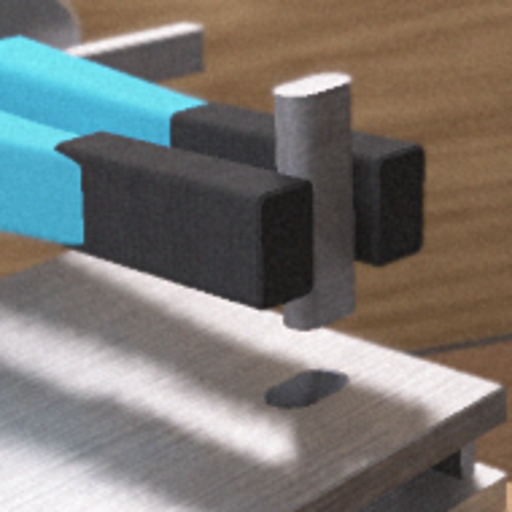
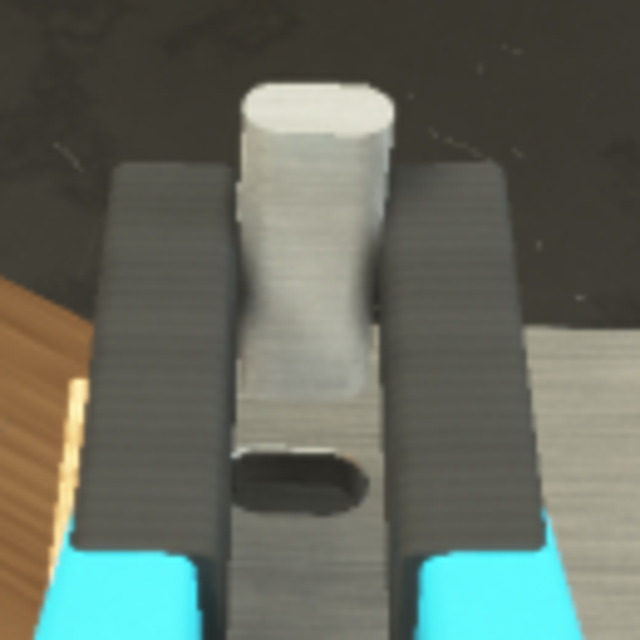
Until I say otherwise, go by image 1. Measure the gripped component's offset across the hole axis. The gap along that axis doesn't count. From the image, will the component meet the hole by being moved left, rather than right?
Yes

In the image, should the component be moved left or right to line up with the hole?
Left

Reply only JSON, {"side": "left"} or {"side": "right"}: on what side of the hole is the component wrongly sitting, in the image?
{"side": "right"}

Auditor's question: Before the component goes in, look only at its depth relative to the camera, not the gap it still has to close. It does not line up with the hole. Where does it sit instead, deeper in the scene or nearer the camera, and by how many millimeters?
Nearer the camera, 2.1 mm

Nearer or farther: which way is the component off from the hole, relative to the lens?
Nearer

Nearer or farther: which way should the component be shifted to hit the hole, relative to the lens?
Farther
